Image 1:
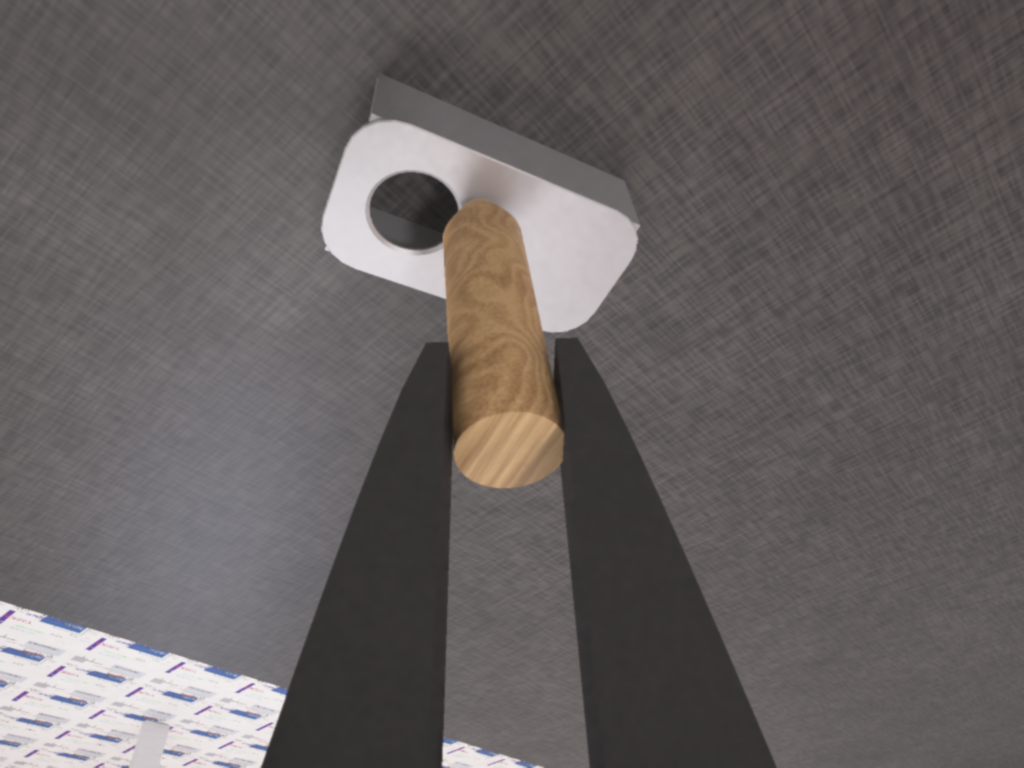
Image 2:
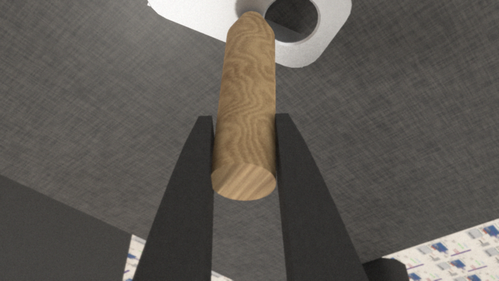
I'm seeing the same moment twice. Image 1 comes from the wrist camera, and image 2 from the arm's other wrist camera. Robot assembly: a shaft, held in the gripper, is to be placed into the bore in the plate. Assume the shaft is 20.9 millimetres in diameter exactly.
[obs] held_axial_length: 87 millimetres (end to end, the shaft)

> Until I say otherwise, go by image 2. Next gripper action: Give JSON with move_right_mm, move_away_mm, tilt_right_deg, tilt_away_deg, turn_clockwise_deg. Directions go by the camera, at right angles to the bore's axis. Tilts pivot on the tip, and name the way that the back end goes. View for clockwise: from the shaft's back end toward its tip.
{"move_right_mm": 17.8, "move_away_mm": 2.3, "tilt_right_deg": 2, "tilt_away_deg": -2, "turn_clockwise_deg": 0}

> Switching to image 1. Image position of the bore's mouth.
(414, 214)

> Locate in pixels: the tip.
(479, 216)

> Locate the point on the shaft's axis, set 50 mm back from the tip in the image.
(494, 329)

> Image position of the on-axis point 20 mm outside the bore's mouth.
(411, 256)

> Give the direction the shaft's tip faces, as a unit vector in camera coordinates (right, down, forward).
[-0.10, -0.68, 0.73]

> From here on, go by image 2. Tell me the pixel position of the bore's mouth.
(291, 21)

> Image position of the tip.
(251, 22)

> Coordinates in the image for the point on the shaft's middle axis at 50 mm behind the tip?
(247, 100)

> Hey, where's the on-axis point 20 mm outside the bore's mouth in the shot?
(294, 47)

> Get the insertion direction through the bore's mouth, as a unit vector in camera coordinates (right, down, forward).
[0.00, -0.74, 0.67]

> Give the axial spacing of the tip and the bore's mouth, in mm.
2 mm

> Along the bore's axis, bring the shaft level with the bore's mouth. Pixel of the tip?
(251, 20)

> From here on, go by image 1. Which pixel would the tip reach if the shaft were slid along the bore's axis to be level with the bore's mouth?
(479, 213)

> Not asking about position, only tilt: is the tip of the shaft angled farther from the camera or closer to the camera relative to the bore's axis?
farther

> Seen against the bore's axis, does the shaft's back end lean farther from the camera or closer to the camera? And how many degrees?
closer, 2°
